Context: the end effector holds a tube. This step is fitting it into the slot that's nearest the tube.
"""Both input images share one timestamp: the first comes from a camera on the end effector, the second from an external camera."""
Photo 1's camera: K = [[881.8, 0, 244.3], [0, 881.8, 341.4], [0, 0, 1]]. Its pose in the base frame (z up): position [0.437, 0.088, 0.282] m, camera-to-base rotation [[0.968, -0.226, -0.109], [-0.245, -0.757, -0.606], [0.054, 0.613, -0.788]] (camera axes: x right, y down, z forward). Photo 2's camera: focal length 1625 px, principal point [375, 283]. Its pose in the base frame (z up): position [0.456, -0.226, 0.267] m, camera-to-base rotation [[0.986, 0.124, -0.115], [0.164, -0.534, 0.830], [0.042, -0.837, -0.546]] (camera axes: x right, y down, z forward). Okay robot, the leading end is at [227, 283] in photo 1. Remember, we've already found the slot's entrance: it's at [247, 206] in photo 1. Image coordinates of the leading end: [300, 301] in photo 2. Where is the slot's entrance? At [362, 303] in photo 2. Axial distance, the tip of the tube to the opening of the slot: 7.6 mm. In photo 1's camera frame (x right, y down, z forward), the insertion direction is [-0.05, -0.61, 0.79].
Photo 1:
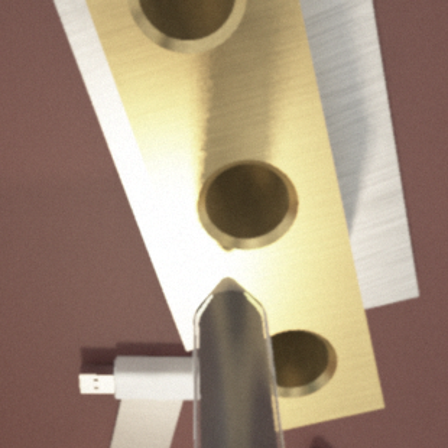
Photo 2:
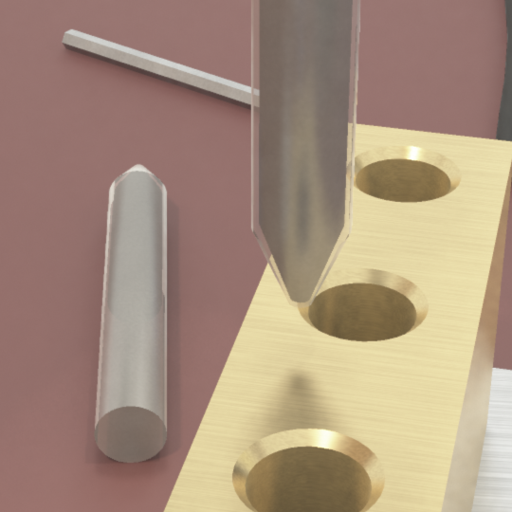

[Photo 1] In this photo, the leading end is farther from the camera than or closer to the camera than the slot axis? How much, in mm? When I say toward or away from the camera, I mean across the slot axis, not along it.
farther, 14.0 mm

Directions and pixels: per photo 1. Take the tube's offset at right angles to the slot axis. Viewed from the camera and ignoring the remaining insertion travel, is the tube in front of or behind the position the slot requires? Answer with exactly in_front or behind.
behind

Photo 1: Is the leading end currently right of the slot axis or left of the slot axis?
left

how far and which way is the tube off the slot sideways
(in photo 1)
5.8 mm left

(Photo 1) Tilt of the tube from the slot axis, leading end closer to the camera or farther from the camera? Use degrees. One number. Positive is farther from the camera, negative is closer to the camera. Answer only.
0
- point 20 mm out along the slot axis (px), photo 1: [253, 257]
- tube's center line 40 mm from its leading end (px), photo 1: [236, 408]
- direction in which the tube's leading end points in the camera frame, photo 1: [-0.05, -0.61, 0.79]
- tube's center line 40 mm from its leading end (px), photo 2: [304, 71]
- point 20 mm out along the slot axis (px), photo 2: [367, 199]
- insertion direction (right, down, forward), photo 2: [-0.04, 0.84, 0.55]
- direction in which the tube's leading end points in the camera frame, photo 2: [-0.04, 0.84, 0.55]
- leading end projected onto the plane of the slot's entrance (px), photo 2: [299, 340]
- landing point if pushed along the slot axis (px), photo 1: [226, 264]

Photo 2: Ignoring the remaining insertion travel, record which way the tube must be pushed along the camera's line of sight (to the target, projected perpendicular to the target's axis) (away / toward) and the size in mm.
Away, 11.2 mm
